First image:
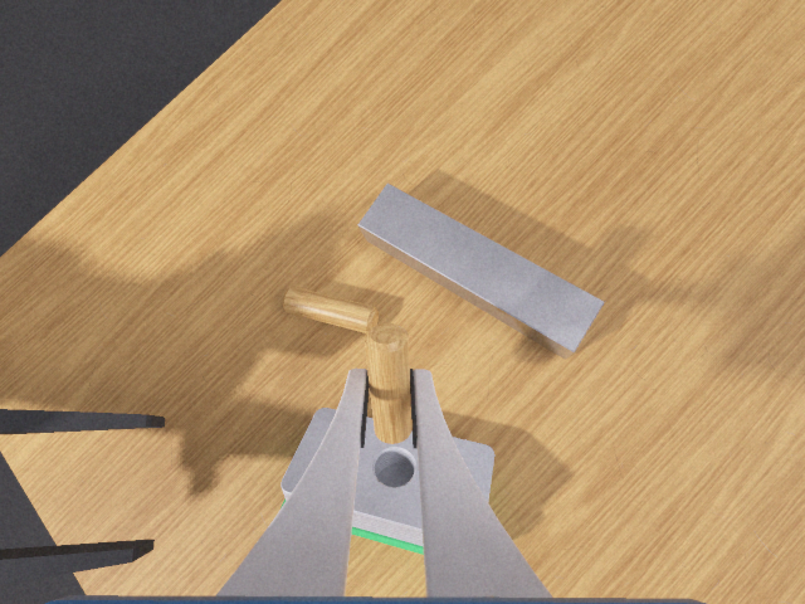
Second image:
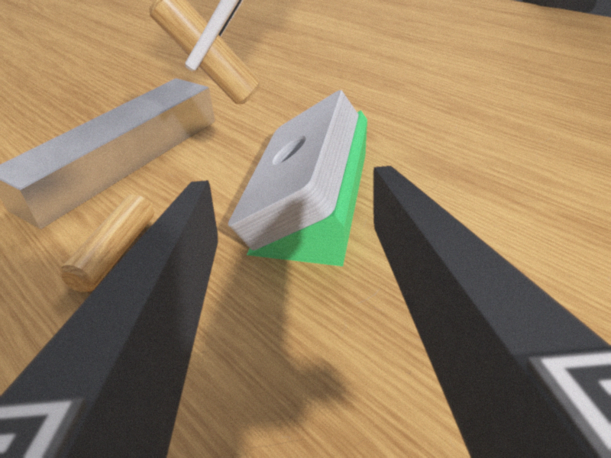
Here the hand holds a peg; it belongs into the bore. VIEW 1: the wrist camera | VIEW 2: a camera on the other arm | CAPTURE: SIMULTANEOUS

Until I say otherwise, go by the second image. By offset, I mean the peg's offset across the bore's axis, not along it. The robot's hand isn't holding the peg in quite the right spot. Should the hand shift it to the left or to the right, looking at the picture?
It should shift it to the left.
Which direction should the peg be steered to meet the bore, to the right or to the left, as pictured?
It should be steered to the left.
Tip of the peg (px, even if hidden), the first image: [393, 431]
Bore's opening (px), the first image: [394, 466]
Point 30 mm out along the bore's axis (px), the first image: [393, 427]
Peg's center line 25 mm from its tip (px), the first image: [390, 387]
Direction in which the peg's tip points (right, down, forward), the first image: [0.04, 0.80, 0.59]
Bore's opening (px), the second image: [289, 150]
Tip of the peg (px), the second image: [250, 95]
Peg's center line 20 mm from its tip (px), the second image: [217, 59]
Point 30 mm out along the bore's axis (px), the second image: [247, 98]
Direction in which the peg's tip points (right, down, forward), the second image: [0.65, 0.62, 0.43]
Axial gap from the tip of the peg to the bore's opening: 30.3 mm
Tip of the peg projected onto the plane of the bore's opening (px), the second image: [292, 147]
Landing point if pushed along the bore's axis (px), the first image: [394, 470]
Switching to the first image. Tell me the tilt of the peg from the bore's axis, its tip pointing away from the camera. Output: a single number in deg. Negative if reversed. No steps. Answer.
-5
